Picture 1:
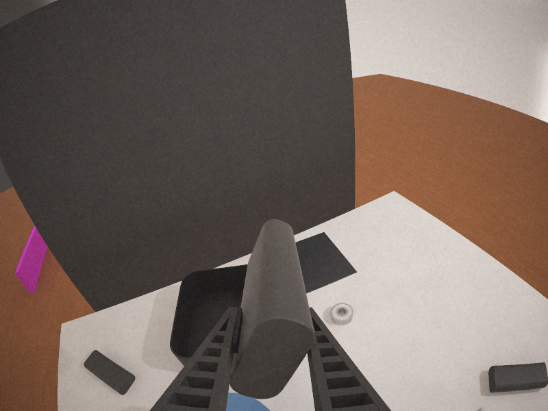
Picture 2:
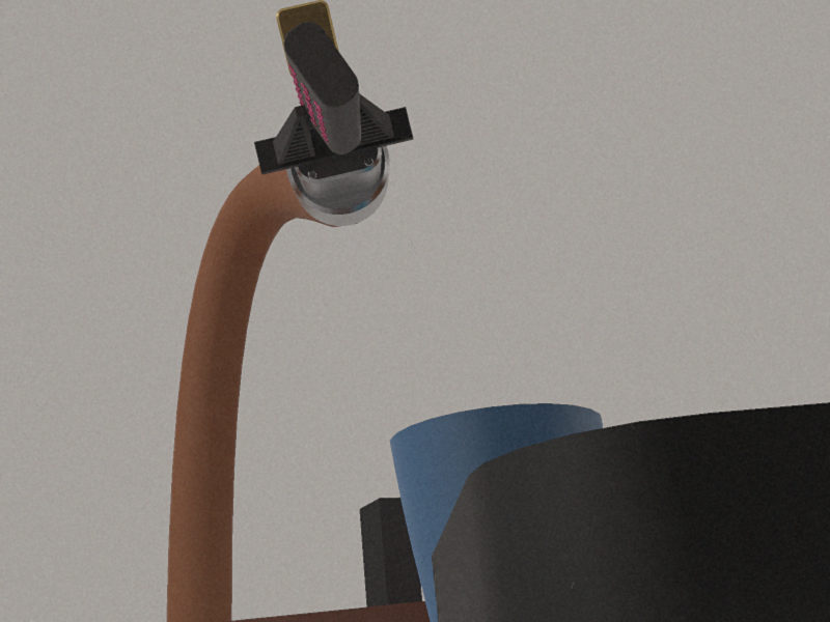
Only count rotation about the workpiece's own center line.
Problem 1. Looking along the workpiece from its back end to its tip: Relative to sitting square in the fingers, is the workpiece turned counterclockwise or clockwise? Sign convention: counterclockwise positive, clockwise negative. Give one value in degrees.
-22

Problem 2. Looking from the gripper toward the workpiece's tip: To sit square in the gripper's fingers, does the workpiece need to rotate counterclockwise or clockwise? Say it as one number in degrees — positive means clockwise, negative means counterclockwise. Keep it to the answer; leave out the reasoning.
-22

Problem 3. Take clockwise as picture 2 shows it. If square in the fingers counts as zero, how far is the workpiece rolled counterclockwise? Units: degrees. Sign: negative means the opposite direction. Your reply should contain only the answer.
22

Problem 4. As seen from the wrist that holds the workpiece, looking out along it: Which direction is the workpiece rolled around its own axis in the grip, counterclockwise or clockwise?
Clockwise
